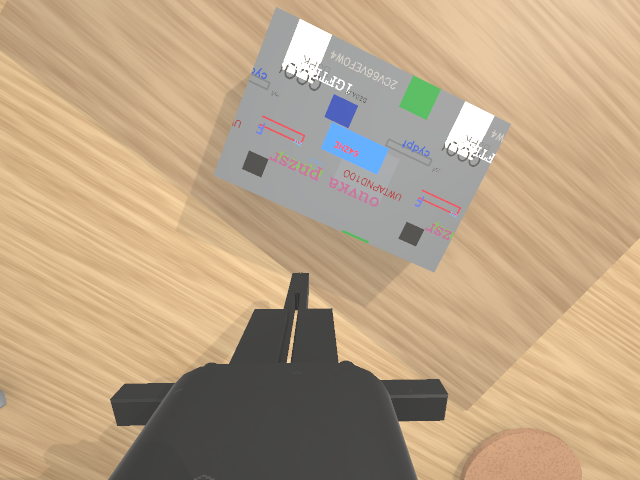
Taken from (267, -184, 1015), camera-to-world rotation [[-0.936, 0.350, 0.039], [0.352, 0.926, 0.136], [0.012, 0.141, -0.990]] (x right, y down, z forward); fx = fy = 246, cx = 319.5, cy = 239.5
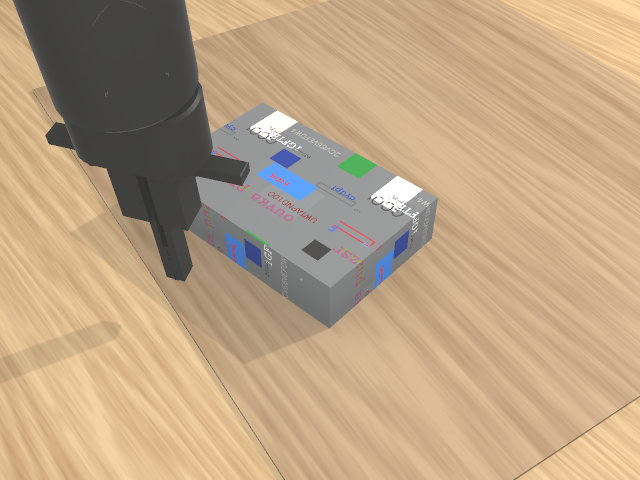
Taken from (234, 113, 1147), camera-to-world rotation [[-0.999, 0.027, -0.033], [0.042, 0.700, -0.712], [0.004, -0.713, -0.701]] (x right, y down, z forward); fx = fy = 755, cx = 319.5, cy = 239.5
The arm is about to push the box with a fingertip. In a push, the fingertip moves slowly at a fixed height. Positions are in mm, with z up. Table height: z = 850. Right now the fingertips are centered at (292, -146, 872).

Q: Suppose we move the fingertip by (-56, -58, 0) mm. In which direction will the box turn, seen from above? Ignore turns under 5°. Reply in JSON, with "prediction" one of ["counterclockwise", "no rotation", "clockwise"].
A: {"prediction": "no rotation"}
